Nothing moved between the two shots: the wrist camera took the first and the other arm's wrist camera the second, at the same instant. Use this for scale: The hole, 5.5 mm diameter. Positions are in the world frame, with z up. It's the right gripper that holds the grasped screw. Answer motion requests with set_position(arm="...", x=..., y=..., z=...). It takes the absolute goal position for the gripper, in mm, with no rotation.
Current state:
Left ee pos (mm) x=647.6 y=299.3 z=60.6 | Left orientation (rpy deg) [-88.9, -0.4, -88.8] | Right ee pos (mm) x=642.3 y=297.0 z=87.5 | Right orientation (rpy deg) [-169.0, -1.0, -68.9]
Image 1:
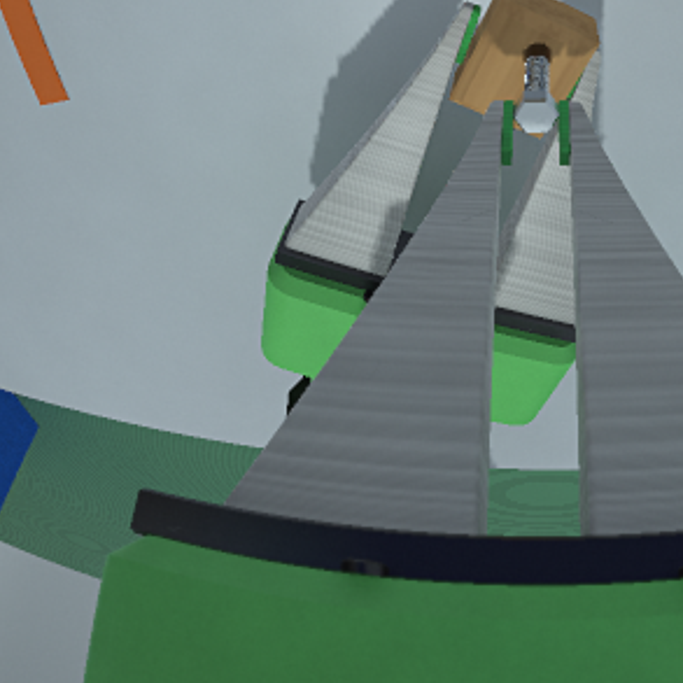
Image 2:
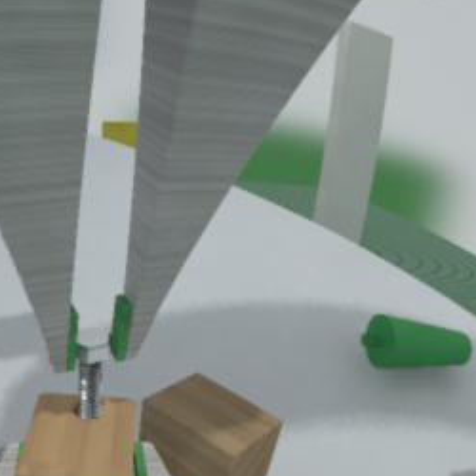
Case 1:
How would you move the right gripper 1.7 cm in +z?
set_position(arm="right", x=642.3, y=297.0, z=104.5)
